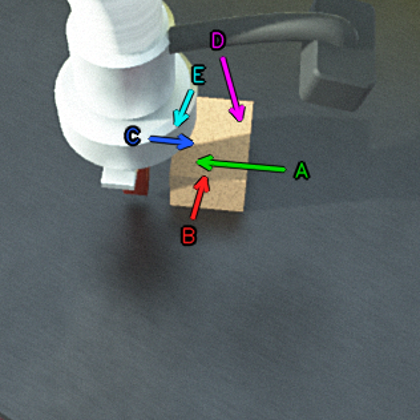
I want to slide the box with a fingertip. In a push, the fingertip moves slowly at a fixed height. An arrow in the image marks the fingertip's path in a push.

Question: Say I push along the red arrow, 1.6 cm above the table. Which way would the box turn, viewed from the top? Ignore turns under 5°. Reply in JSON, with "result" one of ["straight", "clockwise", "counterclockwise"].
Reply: {"result": "straight"}
